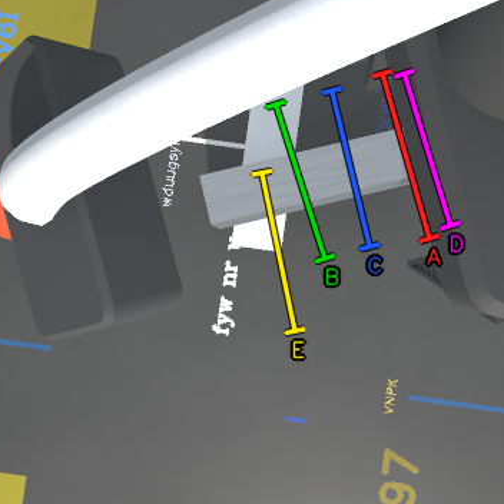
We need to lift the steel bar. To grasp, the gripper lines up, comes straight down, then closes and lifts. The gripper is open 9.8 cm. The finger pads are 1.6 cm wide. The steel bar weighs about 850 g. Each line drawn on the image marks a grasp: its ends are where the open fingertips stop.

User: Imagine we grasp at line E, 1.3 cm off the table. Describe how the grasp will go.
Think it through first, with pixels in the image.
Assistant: Open fingertips: (261, 172) and (294, 331)
Way in: a finger hits the steel bar at (271, 158).
Answer: A finger hits the steel bar on the way in.
